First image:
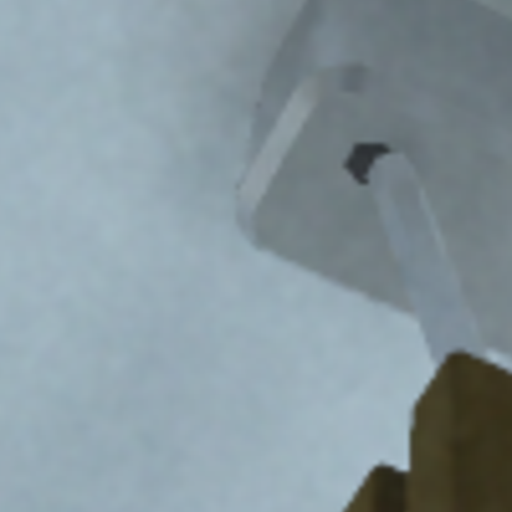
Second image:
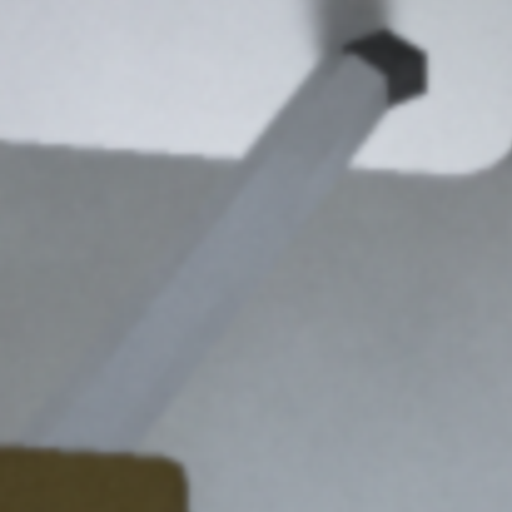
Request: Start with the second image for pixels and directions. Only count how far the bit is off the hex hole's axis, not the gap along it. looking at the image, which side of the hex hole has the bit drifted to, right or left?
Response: left

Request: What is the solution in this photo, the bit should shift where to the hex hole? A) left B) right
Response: B

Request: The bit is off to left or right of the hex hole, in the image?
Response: Left

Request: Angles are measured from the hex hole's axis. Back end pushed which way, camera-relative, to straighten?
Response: Toward the camera.

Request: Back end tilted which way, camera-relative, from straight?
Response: Away from the camera.

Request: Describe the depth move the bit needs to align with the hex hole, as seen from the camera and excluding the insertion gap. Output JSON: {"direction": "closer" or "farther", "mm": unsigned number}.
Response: {"direction": "closer", "mm": 1.0}

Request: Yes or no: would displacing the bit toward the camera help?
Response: Yes

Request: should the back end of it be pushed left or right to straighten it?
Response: right

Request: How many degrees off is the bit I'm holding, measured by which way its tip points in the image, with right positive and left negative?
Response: 13°

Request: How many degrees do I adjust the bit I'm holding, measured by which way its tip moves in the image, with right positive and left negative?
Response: -13°
